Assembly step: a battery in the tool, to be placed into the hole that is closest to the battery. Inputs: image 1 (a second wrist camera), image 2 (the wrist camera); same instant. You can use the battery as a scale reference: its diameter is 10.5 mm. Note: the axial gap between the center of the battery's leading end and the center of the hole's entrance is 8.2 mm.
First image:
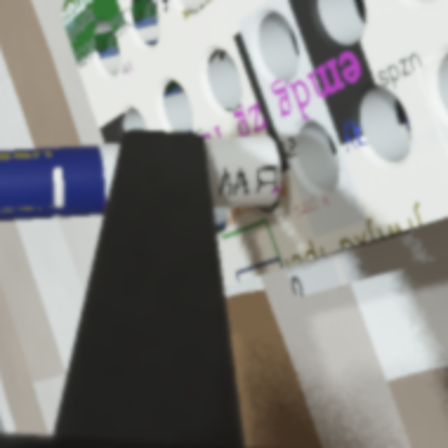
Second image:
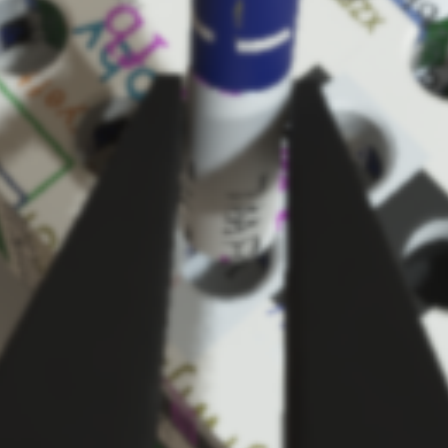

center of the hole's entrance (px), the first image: [313, 157]
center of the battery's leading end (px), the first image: [270, 170]
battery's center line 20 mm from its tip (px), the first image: [142, 177]
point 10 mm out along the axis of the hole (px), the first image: [261, 173]
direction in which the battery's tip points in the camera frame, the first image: [0.98, -0.05, 0.18]
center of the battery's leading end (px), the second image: [227, 224]
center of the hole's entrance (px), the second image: [225, 249]
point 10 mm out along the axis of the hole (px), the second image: [227, 219]
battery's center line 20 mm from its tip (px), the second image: [237, 101]
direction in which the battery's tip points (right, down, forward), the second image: [-0.03, 0.67, 0.74]
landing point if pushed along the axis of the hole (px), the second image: [225, 248]
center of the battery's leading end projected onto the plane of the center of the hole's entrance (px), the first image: [313, 156]
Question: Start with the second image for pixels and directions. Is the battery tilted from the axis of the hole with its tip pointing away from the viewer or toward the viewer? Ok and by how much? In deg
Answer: toward, 20 deg
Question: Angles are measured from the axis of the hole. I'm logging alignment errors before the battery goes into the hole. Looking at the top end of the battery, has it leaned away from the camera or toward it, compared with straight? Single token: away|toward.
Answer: away
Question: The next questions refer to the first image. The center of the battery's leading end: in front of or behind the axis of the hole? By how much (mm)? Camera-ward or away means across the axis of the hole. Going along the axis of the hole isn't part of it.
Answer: 0.0 mm
